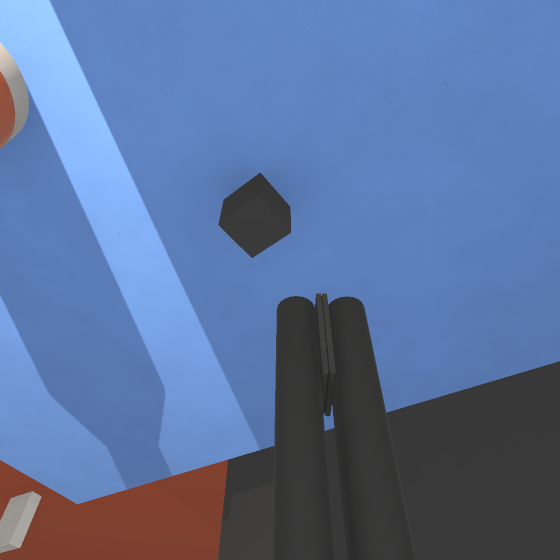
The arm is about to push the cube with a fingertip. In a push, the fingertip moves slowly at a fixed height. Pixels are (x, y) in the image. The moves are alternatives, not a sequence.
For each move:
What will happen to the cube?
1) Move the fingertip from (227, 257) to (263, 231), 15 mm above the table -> It slides, and turns counterclockwise by about 50° (seen from above).
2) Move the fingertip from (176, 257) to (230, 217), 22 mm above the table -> It slides, and turns clockwise by about 35° (seen from above).
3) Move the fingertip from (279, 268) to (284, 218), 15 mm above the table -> It slides, and turns counterclockwise by about 30° (seen from above).
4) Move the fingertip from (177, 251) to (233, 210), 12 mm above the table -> It slides, and turns clockwise by about 30° (seen from above).
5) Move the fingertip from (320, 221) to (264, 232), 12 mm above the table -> It slides, and turns clockwise by about 40° (seen from above).
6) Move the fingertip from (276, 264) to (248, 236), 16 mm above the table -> It slides, and turns clockwise by about 40° (seen from above).
